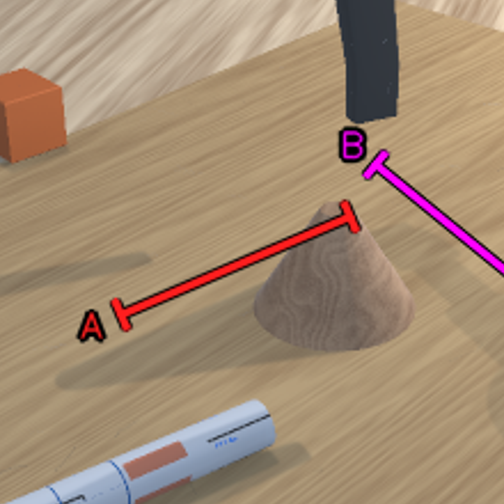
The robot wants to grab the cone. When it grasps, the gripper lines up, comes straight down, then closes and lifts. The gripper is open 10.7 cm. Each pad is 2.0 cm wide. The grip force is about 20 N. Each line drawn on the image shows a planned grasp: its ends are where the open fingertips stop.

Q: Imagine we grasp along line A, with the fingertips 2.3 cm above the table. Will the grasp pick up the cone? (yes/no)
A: no
